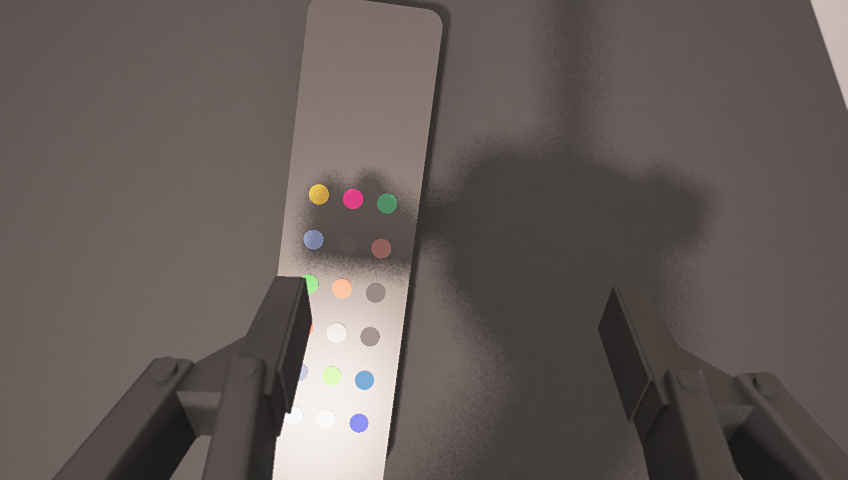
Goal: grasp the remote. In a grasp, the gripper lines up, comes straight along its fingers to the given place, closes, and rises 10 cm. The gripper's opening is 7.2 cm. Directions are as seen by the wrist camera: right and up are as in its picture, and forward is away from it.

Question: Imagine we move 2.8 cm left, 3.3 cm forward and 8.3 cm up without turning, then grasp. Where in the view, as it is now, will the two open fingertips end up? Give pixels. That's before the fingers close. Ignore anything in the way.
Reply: (241, 16) and (476, 24)

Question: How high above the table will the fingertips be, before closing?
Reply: 3.8 cm

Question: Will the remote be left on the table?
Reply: Yes.

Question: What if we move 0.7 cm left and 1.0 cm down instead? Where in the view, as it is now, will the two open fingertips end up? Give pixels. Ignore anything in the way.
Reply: (279, 339) and (575, 347)

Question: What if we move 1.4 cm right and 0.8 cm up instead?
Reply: (367, 264) and (662, 272)

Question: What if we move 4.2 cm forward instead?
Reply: (337, 284) and (560, 290)

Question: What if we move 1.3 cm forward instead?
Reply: (319, 294) and (588, 301)
